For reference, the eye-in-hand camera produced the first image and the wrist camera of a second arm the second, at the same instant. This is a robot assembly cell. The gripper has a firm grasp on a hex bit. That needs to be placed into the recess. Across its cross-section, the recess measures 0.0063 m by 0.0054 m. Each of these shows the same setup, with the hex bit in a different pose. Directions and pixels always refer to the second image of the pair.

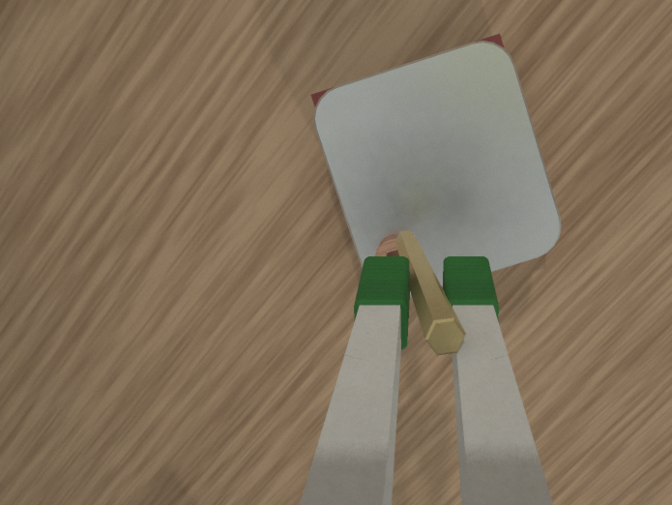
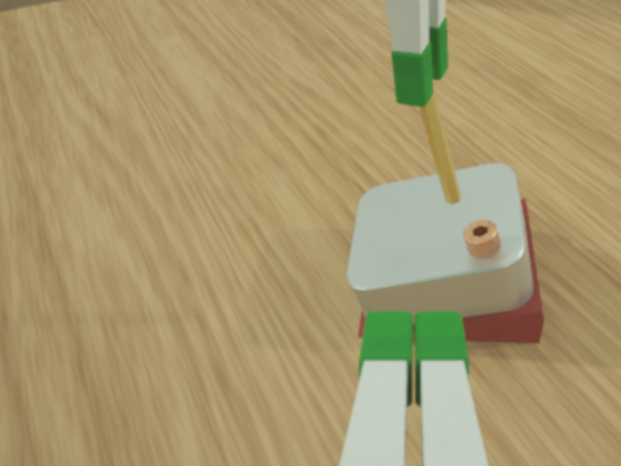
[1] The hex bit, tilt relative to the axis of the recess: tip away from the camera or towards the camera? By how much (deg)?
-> 6° towards
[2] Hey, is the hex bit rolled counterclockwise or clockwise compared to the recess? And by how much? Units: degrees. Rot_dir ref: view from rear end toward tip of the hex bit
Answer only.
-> 12° clockwise
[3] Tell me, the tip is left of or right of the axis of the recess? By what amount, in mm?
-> 6 mm left
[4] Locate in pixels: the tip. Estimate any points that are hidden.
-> [453, 200]
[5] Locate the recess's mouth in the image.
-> [479, 230]
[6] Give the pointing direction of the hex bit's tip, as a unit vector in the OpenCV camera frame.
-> [0.26, 0.80, 0.55]
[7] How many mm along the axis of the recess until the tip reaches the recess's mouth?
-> 11 mm

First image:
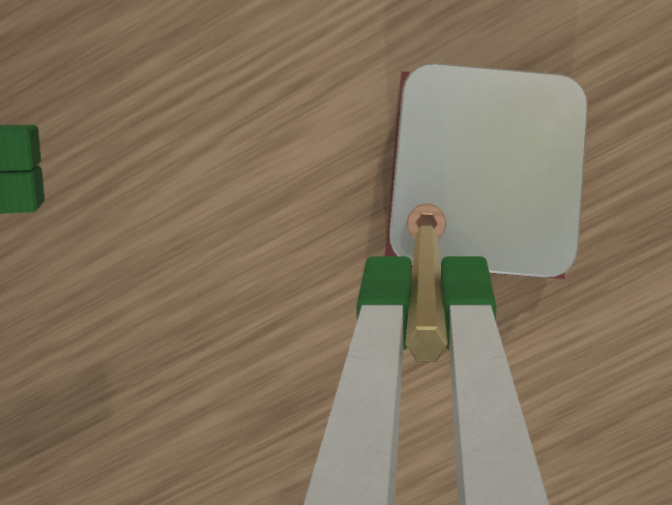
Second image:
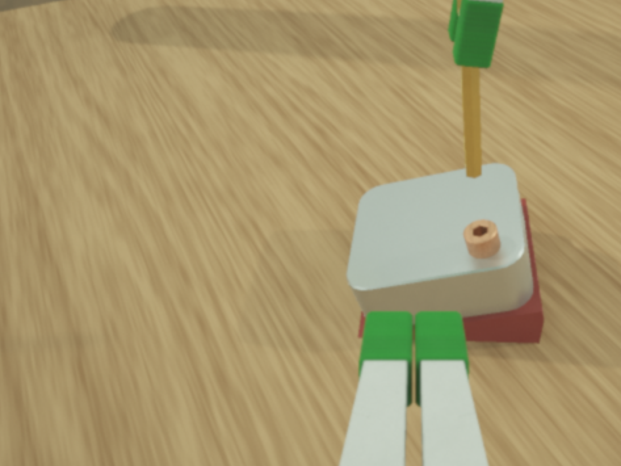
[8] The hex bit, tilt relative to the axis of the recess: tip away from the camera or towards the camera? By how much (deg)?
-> 1° away
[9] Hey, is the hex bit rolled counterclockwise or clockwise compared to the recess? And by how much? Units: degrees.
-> 5° counterclockwise
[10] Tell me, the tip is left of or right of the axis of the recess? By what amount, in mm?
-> 3 mm right
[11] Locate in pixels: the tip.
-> [473, 174]
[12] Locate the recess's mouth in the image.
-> [479, 230]
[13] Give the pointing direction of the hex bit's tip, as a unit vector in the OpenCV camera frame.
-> [0.09, 0.74, 0.66]
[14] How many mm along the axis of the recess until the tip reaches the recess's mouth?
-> 25 mm

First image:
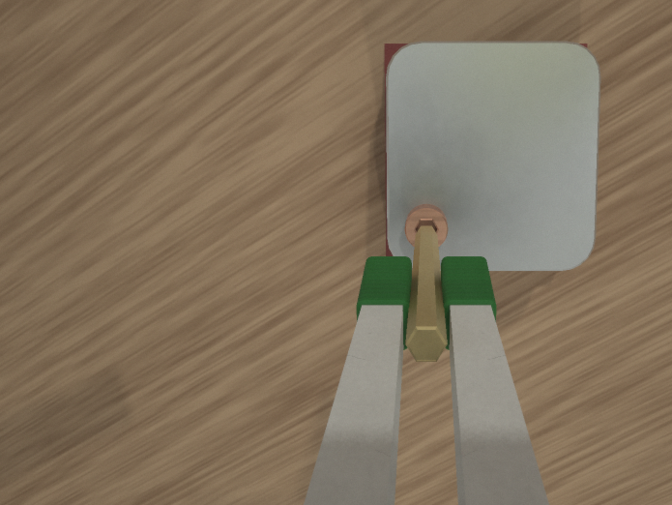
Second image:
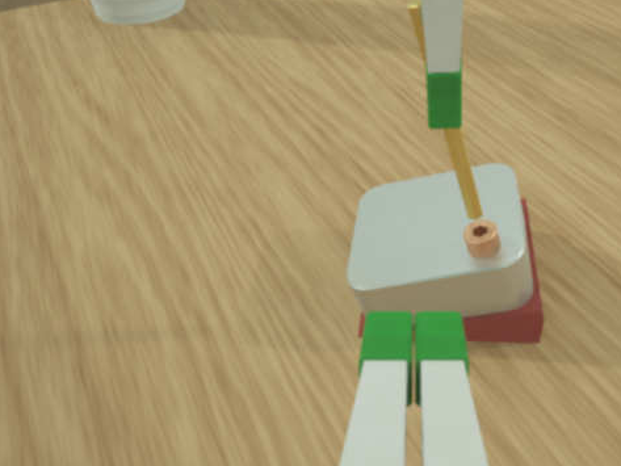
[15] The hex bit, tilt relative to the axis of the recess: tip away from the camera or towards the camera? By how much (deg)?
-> 0°
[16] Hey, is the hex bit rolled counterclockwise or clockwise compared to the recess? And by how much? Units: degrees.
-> 0°
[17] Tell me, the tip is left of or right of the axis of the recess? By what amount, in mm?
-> 0 mm
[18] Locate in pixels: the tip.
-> [475, 215]
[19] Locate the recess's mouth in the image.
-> [479, 230]
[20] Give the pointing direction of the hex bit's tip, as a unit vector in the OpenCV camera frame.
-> [0.27, 0.72, 0.64]
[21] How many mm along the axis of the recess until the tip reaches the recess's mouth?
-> 7 mm

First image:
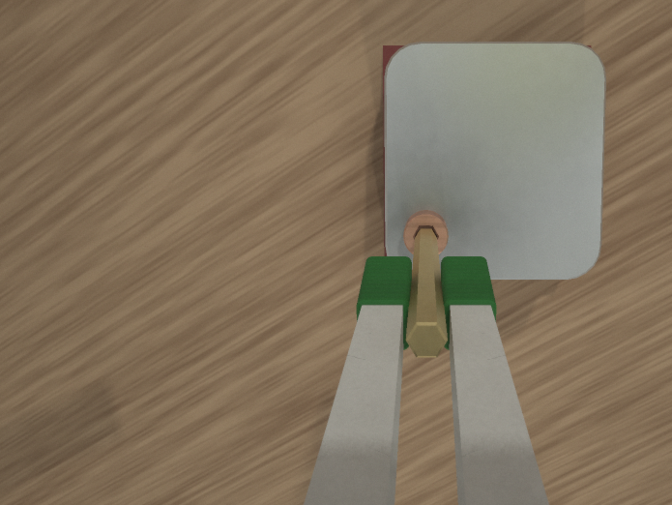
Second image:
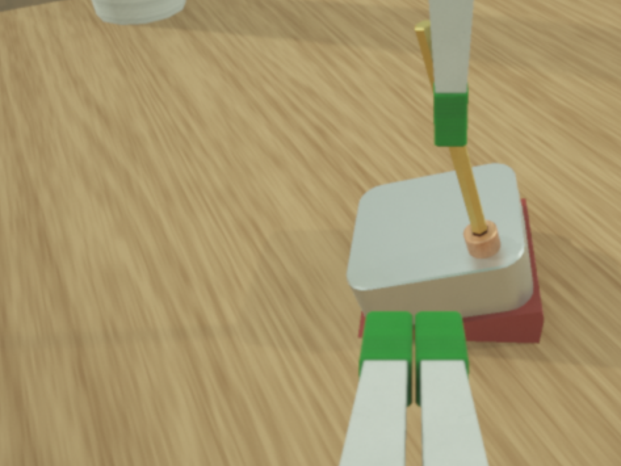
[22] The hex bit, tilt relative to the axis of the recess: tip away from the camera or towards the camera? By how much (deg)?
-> 0°
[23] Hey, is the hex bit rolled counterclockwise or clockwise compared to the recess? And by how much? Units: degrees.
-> 0°
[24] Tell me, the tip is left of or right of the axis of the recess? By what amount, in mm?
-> 0 mm
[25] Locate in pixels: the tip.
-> [479, 228]
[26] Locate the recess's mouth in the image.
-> [479, 230]
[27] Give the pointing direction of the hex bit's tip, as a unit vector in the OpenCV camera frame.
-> [0.27, 0.73, 0.63]
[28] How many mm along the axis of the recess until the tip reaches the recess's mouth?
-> 1 mm

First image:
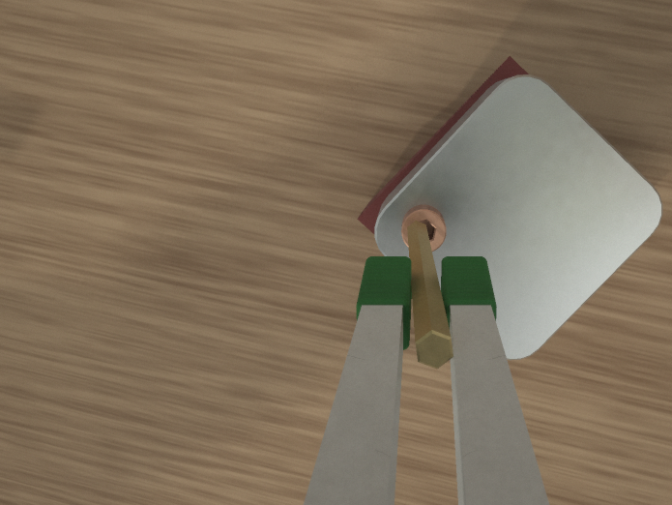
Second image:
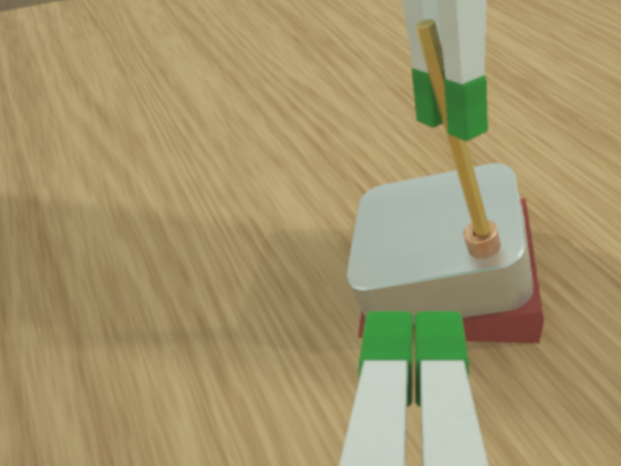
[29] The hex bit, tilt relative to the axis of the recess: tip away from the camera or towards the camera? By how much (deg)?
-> 2° towards
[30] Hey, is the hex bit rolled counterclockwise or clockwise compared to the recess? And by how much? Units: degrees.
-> 20° counterclockwise
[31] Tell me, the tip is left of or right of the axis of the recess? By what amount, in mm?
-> 1 mm right
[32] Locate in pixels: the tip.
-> [482, 231]
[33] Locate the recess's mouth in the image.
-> [479, 230]
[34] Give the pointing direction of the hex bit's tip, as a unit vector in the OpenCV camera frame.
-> [0.27, 0.74, 0.61]
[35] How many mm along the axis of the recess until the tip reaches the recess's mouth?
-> 1 mm

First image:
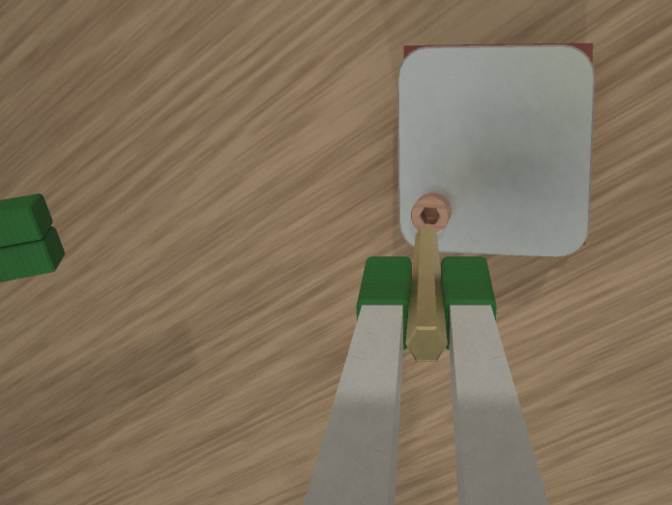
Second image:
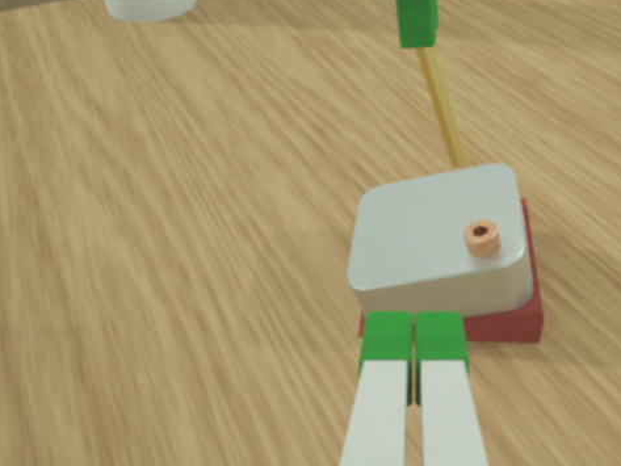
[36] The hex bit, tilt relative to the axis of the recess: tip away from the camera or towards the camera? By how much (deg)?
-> 8° towards
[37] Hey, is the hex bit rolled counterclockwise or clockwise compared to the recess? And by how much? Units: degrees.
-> 0°
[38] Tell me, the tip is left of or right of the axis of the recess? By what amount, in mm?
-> 0 mm
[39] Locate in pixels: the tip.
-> [460, 163]
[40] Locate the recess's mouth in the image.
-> [479, 230]
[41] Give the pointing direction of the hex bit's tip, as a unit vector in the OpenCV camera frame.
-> [0.30, 0.80, 0.52]
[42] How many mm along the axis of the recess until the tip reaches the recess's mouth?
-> 28 mm
